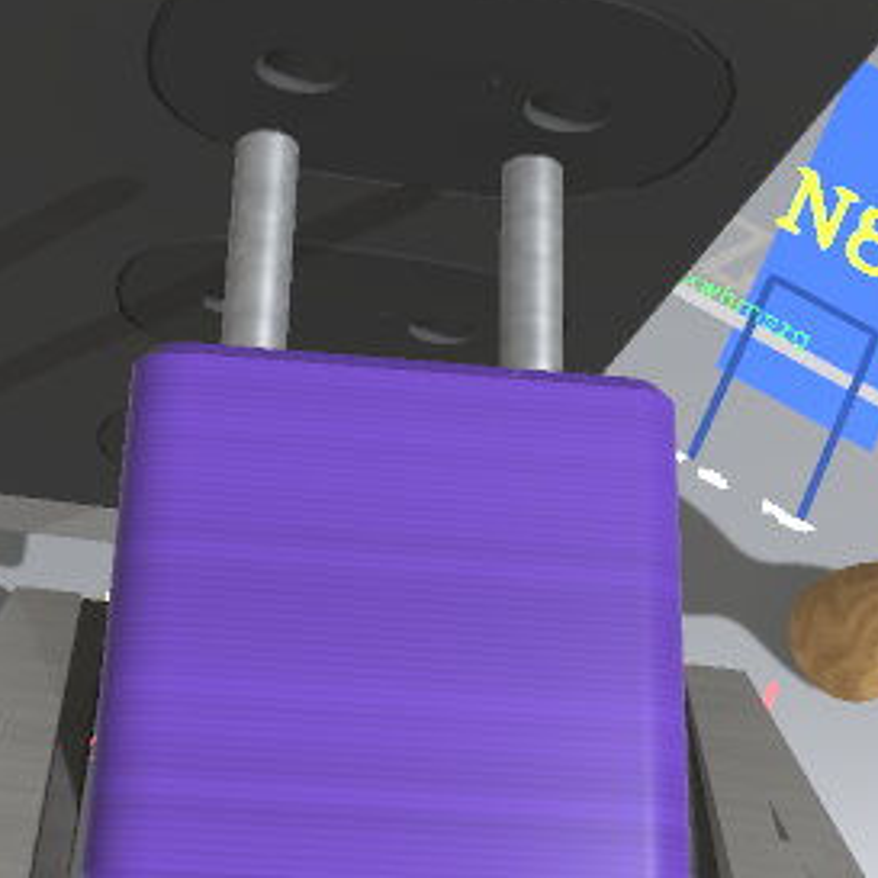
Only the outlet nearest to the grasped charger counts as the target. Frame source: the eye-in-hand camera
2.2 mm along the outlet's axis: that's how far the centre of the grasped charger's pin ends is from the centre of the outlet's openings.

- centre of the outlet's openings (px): [436, 91]
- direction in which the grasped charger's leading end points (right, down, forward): [0.04, -0.89, 0.45]
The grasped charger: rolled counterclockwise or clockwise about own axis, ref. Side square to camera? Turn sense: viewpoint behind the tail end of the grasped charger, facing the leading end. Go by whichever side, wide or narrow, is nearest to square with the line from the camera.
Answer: clockwise
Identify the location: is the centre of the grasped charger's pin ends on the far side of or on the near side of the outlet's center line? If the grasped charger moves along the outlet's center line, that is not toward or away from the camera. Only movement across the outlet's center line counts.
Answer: far side
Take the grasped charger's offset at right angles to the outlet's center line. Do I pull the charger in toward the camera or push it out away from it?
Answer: Pull it in toward the camera, 5.4 mm.
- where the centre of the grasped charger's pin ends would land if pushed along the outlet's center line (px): [403, 123]
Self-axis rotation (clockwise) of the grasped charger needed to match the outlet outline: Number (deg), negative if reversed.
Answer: 2
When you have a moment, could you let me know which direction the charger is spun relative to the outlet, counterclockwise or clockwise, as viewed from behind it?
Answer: Counterclockwise
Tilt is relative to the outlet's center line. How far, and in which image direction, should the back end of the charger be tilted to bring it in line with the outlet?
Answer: 3° to the left
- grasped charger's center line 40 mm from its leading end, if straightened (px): [350, 731]
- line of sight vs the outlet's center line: 62°
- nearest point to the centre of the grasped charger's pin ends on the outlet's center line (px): [434, 120]
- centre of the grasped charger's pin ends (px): [400, 151]
